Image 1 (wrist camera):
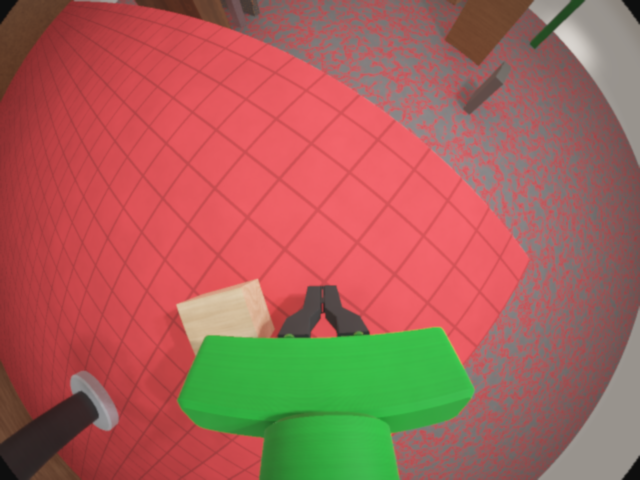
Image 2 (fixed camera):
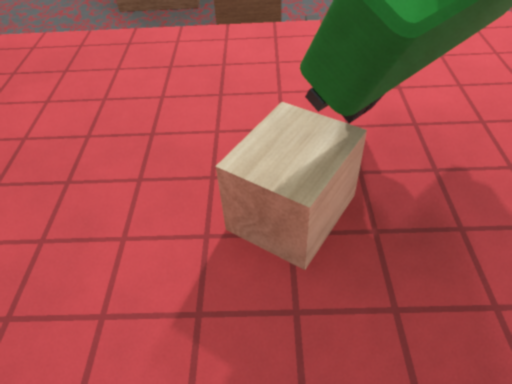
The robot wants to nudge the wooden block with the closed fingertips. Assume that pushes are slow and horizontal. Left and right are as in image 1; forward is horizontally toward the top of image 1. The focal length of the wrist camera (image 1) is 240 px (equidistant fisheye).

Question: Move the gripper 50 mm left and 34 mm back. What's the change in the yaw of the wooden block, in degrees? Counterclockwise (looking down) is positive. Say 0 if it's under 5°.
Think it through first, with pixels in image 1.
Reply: The push goes from (322, 291) to (254, 334).
In image 1, it goes mostly left.
The center of mass is at (227, 318).
The push's line passes below the center of mass.
Pushing left, below the center of mass, turns it clockwise.
Answer: -47

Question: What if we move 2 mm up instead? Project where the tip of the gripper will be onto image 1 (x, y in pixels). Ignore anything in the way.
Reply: (322, 291)
